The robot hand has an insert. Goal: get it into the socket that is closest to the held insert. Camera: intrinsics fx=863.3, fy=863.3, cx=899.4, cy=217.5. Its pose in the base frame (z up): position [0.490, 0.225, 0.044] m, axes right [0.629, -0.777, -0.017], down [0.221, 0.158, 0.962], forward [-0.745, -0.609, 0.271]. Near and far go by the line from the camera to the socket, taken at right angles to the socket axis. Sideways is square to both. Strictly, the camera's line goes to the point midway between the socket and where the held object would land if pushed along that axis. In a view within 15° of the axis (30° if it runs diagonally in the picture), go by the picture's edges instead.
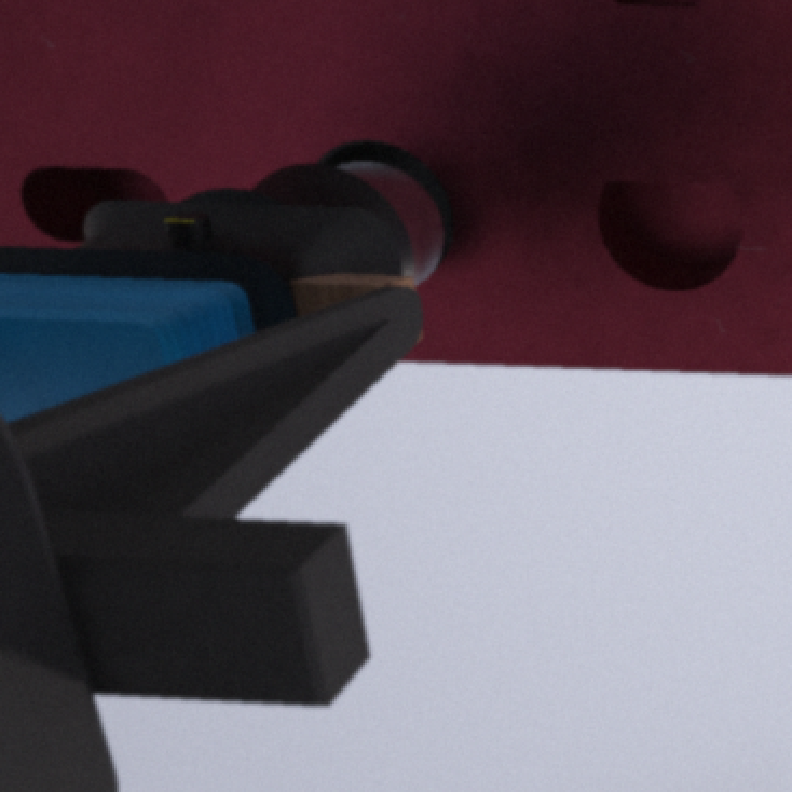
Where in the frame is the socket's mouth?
[379, 214]
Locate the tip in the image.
[380, 226]
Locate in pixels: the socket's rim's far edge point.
[320, 240]
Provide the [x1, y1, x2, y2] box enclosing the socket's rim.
[308, 143, 449, 281]
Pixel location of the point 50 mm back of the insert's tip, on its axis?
[153, 328]
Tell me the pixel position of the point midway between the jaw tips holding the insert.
[224, 301]
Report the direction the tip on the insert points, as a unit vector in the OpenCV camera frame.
[0.05, -0.27, 0.96]
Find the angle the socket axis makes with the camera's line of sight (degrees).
36.8°
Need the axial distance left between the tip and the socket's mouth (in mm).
5.9 mm
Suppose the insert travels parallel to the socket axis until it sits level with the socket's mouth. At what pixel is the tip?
[398, 218]
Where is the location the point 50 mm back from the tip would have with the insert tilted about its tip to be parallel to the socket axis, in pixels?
[154, 327]
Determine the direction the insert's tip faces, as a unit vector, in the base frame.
[-0.75, -0.67, 0.00]
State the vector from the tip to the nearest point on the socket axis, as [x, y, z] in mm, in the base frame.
[-2.6, 3.0, -0.7]
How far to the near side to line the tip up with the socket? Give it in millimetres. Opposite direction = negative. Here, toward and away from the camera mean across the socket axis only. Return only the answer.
-3.4
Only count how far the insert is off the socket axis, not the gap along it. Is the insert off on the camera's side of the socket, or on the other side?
the camera's side
